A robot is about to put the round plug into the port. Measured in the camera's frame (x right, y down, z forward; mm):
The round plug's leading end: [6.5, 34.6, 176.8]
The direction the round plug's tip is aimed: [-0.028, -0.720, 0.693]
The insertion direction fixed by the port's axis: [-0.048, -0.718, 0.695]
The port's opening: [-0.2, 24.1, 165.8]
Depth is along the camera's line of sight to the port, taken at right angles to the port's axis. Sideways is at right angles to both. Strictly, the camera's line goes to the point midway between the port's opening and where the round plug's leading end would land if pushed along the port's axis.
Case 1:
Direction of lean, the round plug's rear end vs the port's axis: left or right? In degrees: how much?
left, 1°
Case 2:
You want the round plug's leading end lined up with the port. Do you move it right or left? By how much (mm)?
left, 6 mm
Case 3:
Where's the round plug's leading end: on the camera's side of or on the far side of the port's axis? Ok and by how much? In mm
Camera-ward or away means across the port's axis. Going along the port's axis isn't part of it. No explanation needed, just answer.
far side, 16 mm
